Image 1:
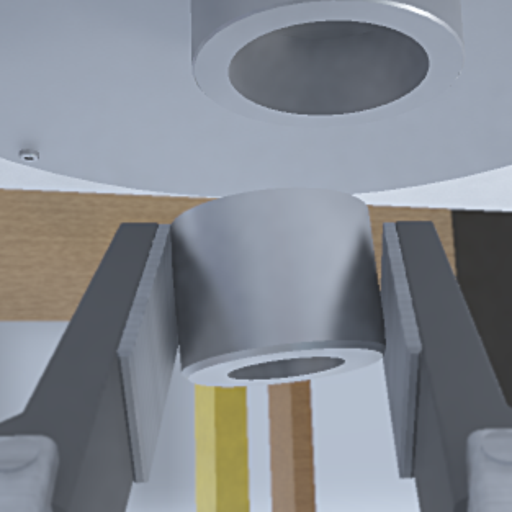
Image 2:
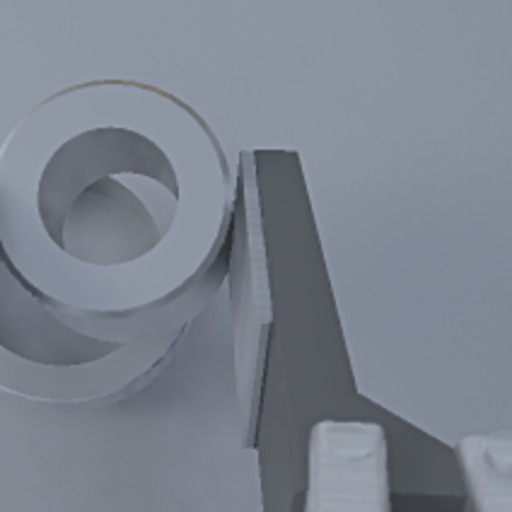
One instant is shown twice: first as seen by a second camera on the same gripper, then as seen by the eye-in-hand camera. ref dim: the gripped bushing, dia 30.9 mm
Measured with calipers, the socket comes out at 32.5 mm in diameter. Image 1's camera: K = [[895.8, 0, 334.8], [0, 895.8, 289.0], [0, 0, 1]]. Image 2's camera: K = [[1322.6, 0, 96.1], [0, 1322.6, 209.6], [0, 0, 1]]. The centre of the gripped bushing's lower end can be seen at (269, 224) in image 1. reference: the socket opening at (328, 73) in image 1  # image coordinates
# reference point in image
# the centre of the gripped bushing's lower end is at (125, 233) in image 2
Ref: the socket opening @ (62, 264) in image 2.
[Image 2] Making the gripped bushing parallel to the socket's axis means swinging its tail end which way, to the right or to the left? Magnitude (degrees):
Right, 4°
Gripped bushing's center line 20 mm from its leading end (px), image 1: (284, 350)
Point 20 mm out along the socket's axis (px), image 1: (334, 189)
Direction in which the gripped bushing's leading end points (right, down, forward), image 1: [-0.13, -0.96, 0.23]
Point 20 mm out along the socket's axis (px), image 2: (54, 238)
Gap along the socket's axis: 25.2 mm
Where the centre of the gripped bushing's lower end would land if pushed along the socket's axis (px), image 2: (127, 267)
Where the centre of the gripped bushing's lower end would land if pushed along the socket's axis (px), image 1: (264, 74)
